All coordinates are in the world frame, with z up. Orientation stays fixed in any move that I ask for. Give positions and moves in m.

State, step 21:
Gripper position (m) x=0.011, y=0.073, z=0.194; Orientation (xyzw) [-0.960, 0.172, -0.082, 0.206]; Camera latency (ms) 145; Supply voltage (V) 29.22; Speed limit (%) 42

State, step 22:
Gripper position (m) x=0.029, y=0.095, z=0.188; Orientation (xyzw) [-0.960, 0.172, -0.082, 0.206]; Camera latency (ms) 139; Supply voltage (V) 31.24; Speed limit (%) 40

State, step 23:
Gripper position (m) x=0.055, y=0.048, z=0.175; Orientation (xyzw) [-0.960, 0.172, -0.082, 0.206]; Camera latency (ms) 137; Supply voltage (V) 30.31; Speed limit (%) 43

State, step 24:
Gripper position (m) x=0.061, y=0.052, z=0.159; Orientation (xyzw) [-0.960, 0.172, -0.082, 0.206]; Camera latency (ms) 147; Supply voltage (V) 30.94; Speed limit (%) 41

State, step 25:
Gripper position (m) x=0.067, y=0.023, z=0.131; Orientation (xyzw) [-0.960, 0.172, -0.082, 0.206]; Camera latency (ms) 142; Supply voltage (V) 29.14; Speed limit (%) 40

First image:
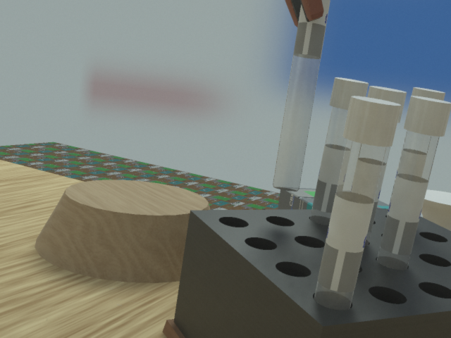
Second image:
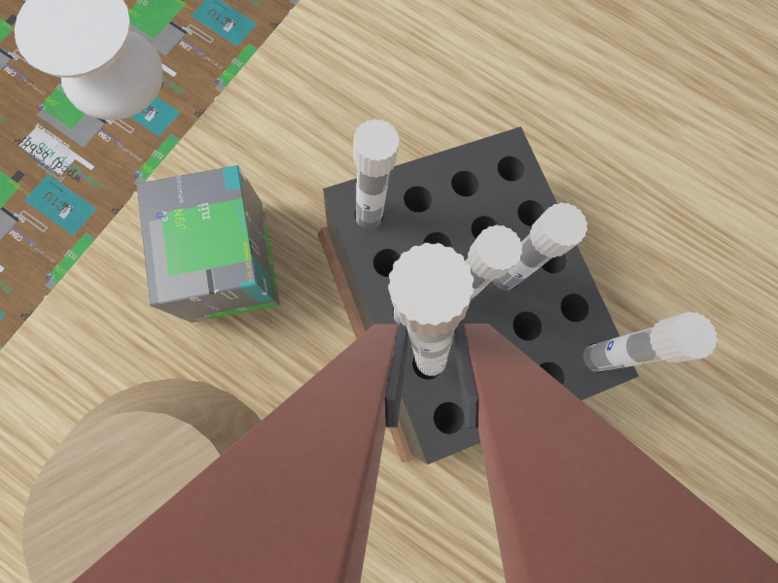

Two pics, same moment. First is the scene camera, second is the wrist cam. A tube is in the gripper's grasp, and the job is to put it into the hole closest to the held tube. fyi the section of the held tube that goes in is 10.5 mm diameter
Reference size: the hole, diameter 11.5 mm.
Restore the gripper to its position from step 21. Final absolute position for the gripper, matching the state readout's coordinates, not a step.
x=0.011, y=0.073, z=0.194
